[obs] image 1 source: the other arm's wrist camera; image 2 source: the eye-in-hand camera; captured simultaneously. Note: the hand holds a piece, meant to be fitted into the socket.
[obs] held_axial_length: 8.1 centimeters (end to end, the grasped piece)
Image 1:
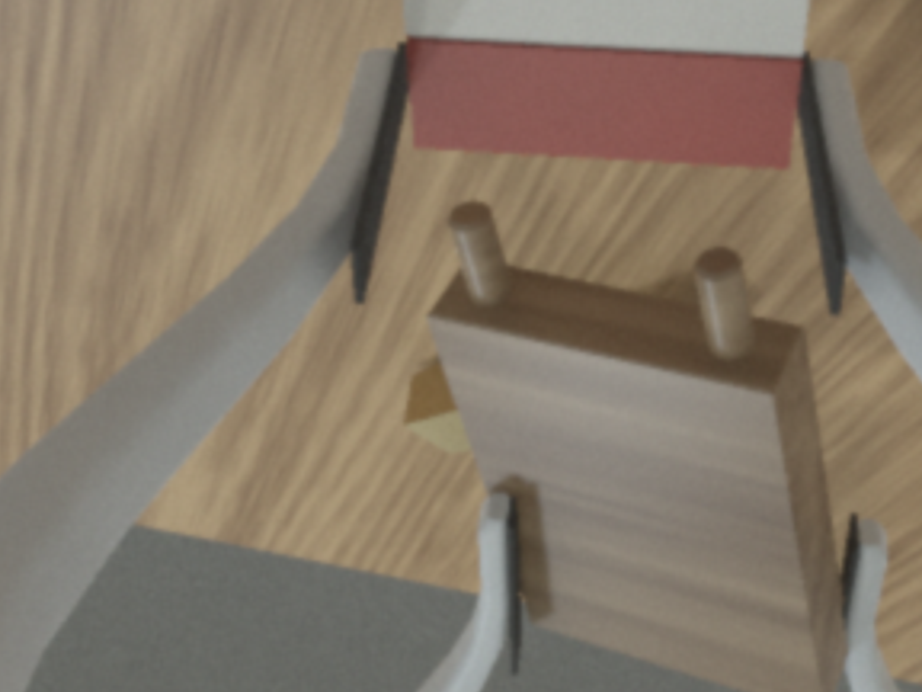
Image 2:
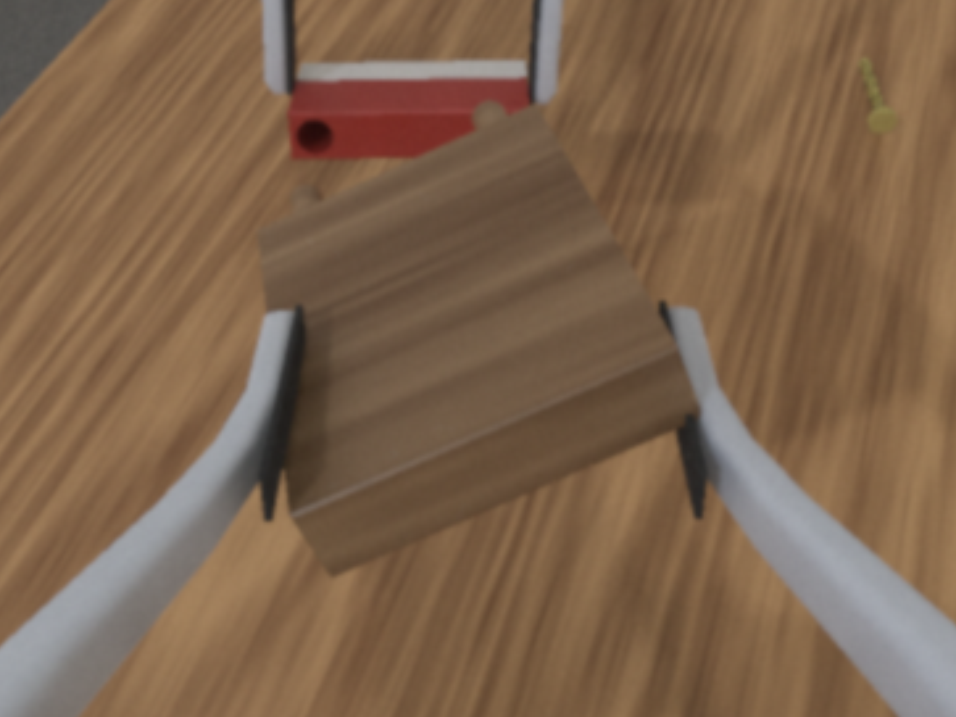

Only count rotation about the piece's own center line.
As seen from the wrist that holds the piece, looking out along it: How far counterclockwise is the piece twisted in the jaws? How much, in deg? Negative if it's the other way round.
+21
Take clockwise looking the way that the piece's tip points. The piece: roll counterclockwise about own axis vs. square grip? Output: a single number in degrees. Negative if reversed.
+21
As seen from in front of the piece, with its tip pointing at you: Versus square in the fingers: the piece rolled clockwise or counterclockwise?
Clockwise
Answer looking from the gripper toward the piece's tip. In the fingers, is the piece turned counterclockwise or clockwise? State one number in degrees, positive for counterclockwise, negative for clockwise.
+21
